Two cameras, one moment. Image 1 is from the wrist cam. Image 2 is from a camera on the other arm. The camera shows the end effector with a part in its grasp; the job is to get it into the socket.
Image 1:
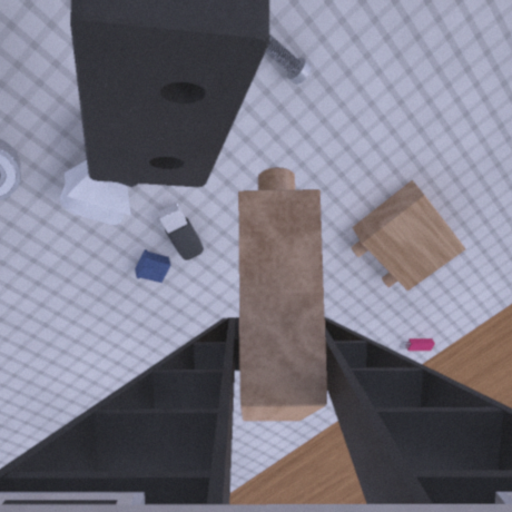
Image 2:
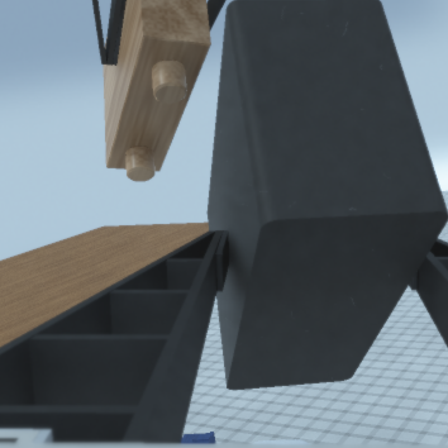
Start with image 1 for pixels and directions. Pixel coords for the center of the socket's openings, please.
[173, 132]
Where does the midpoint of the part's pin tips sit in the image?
[272, 207]
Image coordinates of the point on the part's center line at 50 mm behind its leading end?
[276, 393]
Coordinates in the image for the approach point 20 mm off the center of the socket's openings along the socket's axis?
[172, 215]
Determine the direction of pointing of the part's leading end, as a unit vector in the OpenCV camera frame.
[0.00, -0.98, 0.18]
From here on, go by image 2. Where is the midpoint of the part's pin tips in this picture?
[154, 138]
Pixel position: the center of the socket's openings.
[263, 130]
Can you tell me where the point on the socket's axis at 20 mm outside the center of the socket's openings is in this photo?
[254, 74]
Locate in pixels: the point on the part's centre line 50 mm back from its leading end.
[145, 5]
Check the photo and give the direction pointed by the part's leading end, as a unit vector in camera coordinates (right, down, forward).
[0.11, 0.89, -0.43]
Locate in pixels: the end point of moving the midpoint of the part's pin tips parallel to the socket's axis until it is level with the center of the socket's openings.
[156, 171]
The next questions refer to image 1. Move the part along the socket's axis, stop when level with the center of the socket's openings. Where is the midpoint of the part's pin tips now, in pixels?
[272, 164]
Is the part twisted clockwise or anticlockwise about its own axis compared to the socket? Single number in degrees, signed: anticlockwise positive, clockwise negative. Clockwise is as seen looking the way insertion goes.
12
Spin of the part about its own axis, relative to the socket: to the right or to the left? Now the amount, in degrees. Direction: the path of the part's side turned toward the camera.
Left, 12°
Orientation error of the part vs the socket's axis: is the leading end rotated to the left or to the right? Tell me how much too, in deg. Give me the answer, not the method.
Left, 1°
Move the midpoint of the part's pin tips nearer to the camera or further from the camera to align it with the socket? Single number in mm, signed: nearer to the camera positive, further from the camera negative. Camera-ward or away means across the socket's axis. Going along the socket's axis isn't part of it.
20.9
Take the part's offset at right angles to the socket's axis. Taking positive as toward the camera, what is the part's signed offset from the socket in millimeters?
-20.9 mm
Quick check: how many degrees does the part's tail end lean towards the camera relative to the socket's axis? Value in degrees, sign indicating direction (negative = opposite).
5
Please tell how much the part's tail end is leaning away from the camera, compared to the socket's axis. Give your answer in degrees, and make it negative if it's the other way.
-5
